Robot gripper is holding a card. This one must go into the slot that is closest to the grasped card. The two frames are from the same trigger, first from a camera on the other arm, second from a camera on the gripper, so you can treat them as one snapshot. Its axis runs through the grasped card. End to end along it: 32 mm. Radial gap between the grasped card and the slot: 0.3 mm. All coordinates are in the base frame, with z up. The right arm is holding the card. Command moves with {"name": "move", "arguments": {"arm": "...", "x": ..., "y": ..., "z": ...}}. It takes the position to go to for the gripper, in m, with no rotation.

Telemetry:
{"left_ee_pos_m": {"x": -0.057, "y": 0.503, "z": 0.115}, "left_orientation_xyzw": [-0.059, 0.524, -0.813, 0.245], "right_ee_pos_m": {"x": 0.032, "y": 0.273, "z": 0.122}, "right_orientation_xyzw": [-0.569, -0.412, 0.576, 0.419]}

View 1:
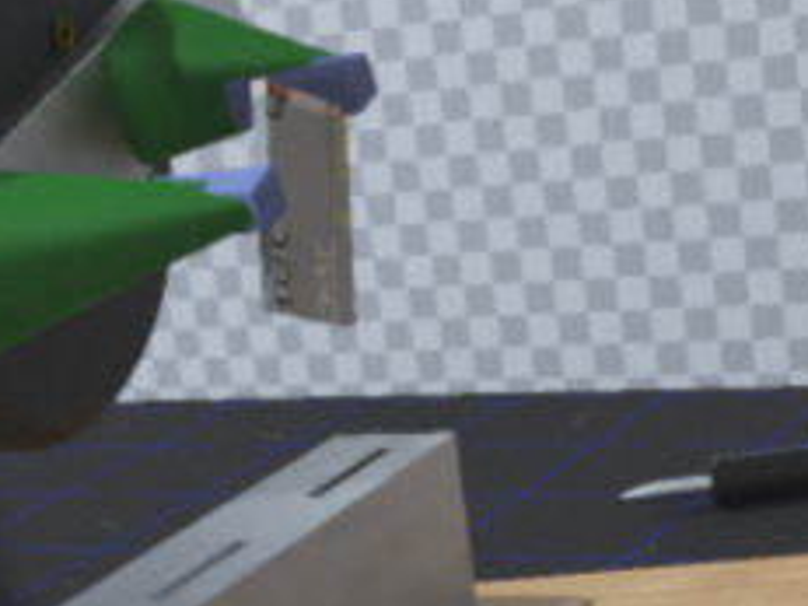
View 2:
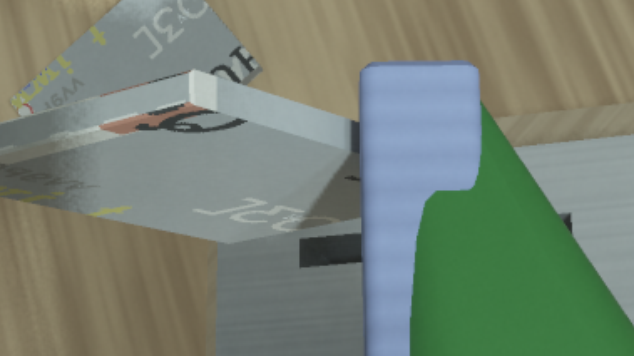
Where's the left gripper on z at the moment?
0.115
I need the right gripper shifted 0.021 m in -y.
{"name": "move", "arguments": {"arm": "right", "x": 0.032, "y": 0.252, "z": 0.122}}
